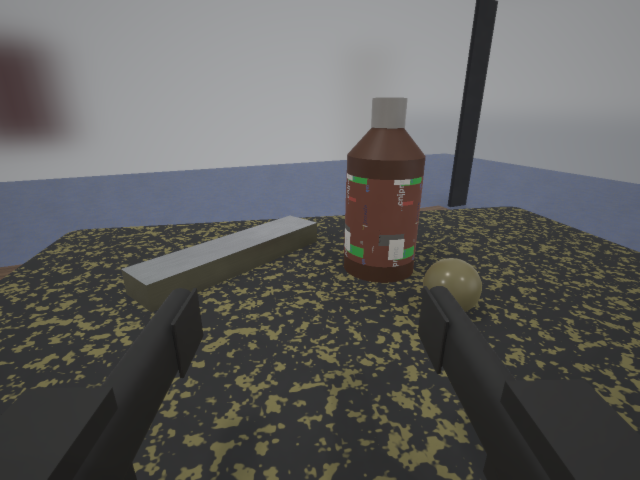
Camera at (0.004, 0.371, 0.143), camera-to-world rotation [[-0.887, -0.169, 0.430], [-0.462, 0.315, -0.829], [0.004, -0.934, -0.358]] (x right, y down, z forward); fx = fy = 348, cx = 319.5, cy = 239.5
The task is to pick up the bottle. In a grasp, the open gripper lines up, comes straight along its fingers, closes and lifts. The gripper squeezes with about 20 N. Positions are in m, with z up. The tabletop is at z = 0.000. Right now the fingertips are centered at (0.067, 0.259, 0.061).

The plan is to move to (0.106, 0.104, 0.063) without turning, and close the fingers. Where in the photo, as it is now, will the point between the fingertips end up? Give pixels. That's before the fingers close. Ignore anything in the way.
(359, 208)

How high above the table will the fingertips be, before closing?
0.063 m

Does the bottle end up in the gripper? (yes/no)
no

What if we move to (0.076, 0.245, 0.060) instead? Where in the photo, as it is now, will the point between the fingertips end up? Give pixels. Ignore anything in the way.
(308, 295)

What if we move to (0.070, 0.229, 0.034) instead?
(333, 326)

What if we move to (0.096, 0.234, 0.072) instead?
(285, 254)

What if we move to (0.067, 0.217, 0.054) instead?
(349, 284)
